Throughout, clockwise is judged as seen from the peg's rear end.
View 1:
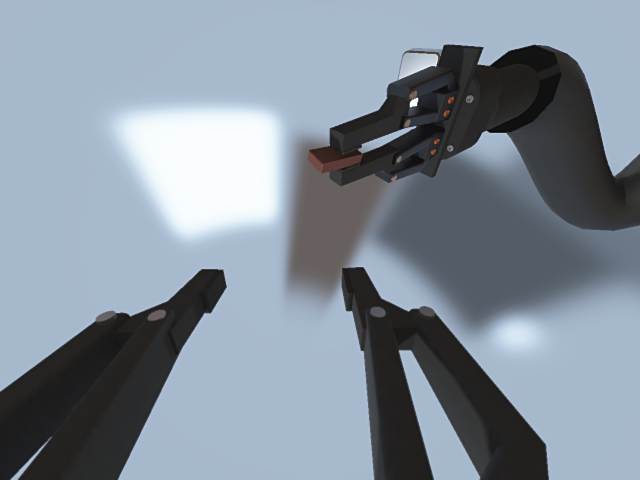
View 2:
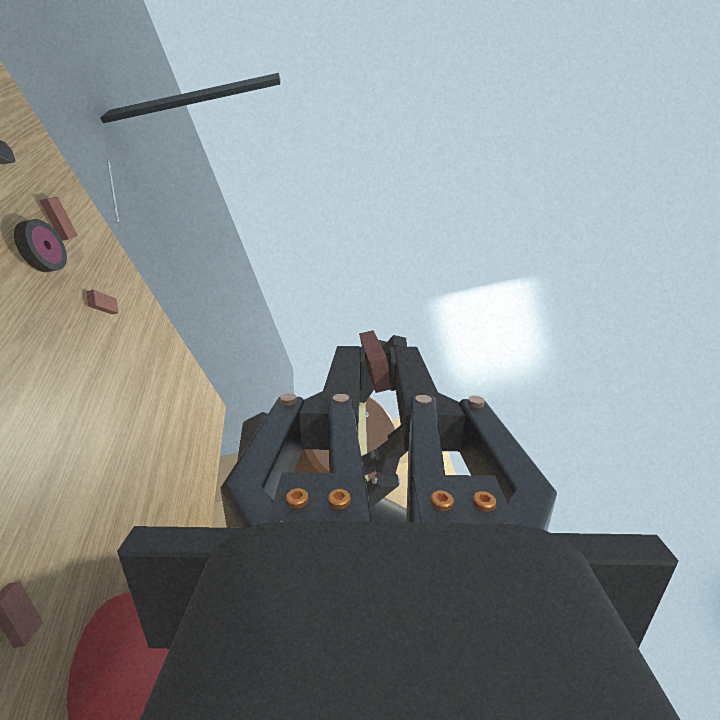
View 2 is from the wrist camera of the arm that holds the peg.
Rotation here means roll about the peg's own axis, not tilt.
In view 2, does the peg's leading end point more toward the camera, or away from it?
away
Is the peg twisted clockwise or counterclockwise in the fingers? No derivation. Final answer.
counterclockwise
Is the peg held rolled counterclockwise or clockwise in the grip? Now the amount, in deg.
counterclockwise, 12°
